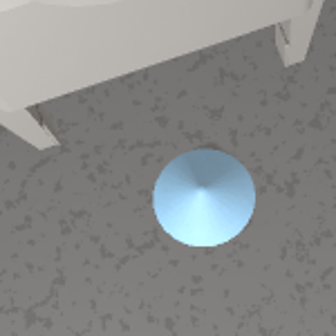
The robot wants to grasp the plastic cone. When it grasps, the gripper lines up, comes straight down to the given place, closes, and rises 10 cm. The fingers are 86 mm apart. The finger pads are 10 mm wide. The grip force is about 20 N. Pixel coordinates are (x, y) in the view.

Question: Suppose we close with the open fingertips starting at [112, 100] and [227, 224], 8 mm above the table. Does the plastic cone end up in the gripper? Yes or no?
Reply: No
